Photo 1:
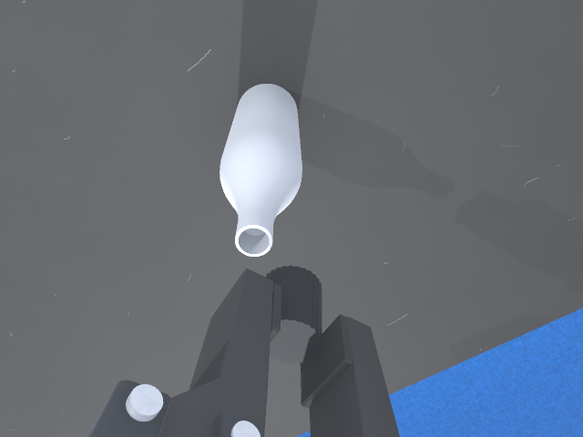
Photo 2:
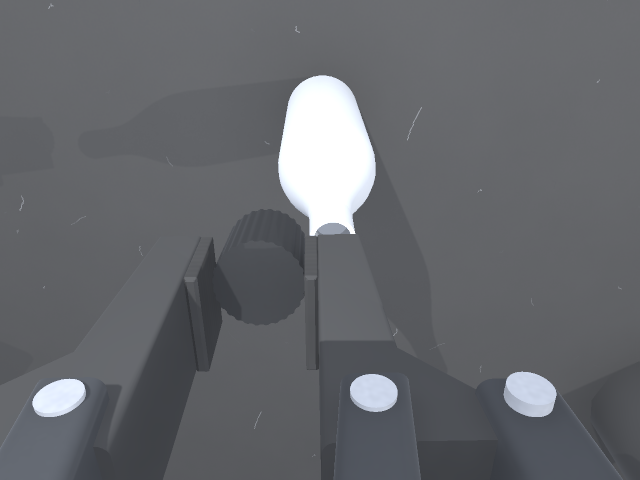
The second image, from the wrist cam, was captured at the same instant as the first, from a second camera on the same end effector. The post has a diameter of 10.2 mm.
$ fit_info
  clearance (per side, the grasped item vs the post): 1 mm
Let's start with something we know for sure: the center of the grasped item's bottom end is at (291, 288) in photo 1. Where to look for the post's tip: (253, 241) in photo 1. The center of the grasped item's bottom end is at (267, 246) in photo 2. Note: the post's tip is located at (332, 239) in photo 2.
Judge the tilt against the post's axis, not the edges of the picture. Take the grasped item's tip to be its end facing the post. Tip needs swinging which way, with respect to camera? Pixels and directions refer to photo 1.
Away from the camera.
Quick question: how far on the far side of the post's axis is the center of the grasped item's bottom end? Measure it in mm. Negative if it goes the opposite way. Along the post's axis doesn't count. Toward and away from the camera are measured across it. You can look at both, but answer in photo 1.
9.0
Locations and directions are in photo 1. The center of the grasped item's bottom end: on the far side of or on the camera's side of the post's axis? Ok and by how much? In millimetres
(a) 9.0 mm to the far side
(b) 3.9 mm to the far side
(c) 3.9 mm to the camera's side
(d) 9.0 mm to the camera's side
a
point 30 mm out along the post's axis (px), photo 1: (245, 318)
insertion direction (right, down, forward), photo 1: [-0.01, -0.49, 0.87]
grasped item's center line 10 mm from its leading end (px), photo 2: (263, 266)
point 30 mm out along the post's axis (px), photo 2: (339, 323)
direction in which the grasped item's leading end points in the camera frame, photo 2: [-0.02, -0.35, 0.94]
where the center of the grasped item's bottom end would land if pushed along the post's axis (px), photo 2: (270, 228)
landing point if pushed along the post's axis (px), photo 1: (291, 269)
